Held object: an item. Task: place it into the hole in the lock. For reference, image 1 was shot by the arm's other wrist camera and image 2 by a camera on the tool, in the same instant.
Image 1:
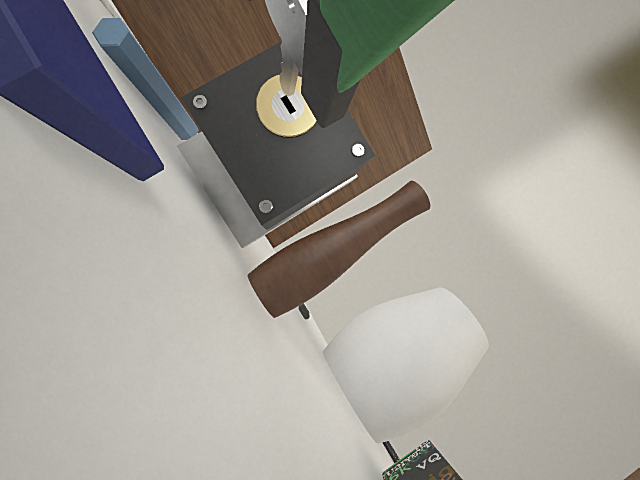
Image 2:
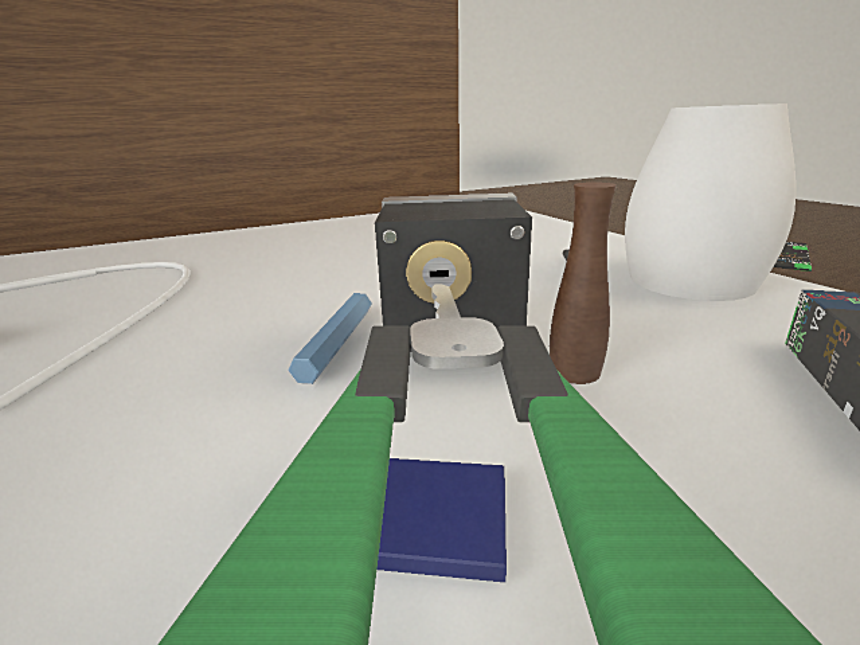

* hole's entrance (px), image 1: (288, 104)
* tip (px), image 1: (285, 89)
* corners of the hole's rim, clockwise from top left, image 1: (280, 98), (286, 94), (296, 111), (290, 114)
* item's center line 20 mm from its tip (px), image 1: (289, 64)
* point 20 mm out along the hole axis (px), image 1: (288, 80)
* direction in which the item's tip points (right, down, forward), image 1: [-0.15, -0.06, 0.99]
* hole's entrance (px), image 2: (439, 273)
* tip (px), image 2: (438, 287)
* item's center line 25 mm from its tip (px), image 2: (446, 314)
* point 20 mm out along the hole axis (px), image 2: (440, 291)
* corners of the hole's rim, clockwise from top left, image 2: (429, 270), (448, 270), (448, 276), (429, 277)
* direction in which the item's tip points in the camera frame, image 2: [-0.09, -0.40, 0.91]
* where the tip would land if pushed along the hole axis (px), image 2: (437, 275)
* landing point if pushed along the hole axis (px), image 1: (285, 104)
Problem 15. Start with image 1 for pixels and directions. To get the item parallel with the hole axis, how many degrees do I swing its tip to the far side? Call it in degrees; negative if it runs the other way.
-4
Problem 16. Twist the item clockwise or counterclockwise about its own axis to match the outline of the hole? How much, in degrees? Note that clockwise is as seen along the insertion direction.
2° counterclockwise
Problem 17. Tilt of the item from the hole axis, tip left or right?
left
